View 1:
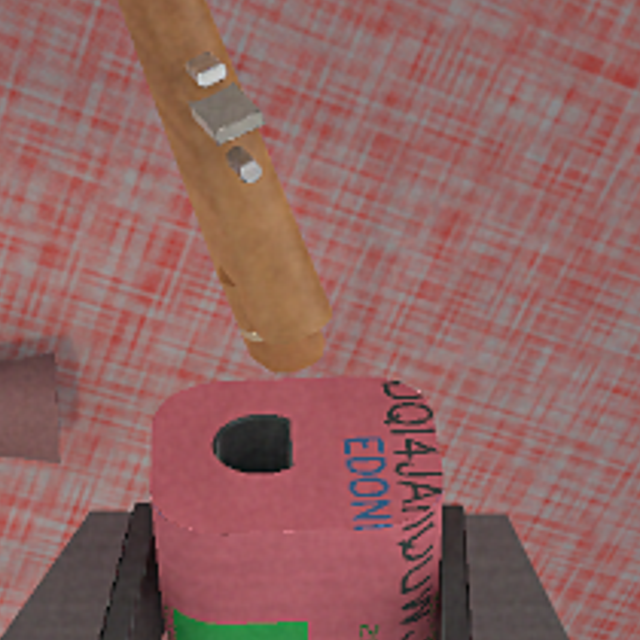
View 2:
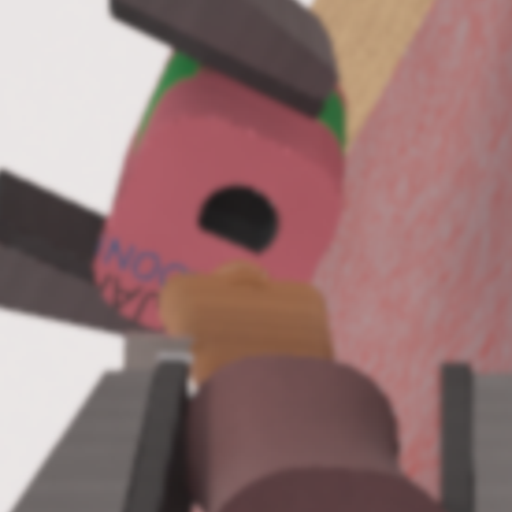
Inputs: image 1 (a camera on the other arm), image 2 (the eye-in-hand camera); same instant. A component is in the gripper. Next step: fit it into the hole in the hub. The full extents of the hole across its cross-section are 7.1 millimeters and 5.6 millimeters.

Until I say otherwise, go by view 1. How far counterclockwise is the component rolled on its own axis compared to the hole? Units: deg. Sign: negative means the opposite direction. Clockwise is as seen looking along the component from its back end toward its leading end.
18
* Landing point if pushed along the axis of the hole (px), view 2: [243, 255]
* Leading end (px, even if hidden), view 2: [238, 292]

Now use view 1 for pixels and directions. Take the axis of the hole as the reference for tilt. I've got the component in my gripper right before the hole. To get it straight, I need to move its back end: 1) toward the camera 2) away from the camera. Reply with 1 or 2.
1

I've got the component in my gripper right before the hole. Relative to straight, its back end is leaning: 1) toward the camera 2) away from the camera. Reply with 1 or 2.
2
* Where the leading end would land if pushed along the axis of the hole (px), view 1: [298, 428]
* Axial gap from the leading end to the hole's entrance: 7.2 mm
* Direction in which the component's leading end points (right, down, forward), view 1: [0.28, 0.70, 0.66]

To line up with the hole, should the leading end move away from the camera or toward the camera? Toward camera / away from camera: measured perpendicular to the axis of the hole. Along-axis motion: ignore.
Toward

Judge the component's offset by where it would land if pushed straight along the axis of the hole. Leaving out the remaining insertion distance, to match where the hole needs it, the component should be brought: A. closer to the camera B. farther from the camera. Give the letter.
A
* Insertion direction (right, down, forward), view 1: [-0.01, 0.72, 0.69]
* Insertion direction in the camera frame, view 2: [0.01, -0.57, 0.82]
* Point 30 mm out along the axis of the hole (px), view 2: [213, 390]
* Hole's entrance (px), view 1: [261, 443]
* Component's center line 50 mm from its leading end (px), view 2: [297, 474]
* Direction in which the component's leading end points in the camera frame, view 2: [-0.14, -0.35, 0.93]

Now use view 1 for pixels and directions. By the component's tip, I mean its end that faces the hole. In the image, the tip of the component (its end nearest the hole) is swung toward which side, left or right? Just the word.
right
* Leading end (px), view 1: [295, 352]
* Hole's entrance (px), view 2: [238, 222]

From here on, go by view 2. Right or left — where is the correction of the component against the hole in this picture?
Left

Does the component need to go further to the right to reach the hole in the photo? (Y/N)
N

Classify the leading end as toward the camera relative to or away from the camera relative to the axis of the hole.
Away

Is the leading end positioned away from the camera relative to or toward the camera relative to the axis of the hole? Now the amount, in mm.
Away, 3.3 mm
